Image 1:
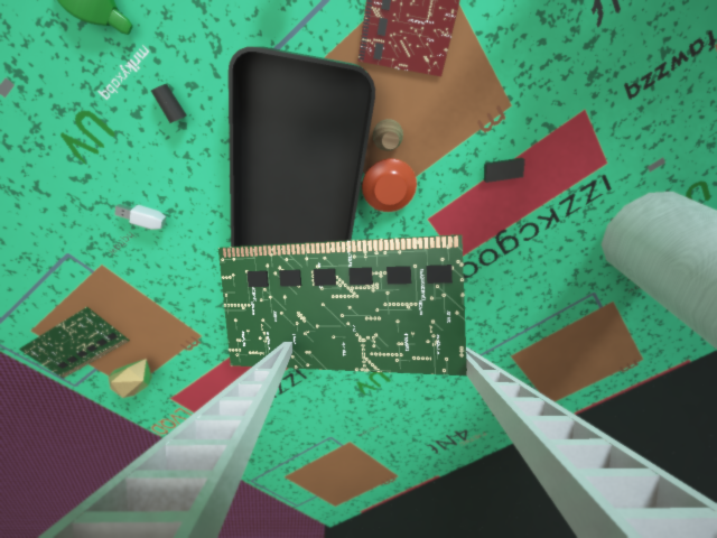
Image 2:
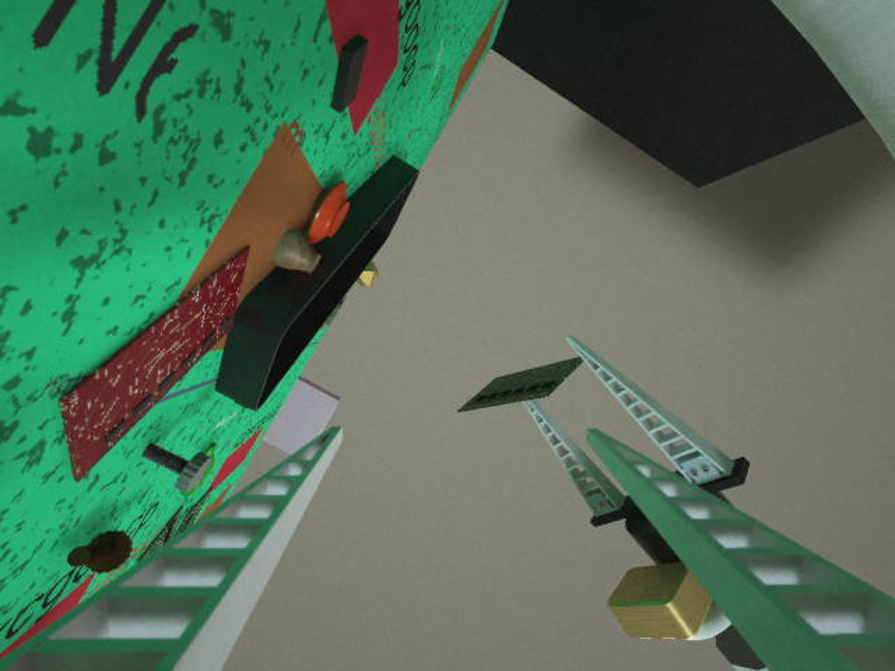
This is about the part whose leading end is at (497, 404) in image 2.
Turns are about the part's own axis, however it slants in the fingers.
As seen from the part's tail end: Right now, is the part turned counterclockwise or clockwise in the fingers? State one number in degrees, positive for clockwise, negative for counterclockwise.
-16
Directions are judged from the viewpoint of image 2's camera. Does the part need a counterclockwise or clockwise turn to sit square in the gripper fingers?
Counterclockwise
